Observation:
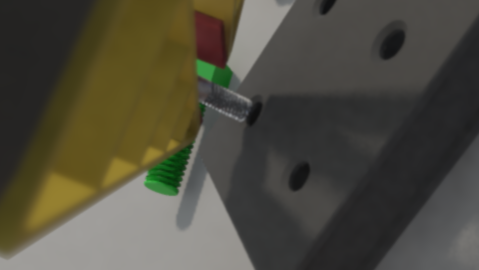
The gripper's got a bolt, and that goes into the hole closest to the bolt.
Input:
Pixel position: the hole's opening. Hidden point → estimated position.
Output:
(251, 112)

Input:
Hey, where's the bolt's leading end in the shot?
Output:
(245, 111)

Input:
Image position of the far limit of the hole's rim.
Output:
(245, 109)

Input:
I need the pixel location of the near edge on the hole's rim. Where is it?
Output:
(256, 115)

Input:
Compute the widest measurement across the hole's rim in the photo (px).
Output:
28 px

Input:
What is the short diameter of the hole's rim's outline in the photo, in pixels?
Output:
12 px

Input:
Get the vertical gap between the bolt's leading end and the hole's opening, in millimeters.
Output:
2 mm

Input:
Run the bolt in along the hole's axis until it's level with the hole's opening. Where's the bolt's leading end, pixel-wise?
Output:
(250, 113)

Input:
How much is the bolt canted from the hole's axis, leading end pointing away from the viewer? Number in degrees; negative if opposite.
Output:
-4

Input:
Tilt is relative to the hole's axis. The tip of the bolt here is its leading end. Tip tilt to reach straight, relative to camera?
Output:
4° away from the camera.

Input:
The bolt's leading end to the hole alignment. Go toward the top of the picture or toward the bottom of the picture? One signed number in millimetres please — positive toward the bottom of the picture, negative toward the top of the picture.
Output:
0

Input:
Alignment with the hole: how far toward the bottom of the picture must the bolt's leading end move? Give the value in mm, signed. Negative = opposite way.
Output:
0

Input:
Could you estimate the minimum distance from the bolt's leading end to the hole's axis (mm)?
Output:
0 mm
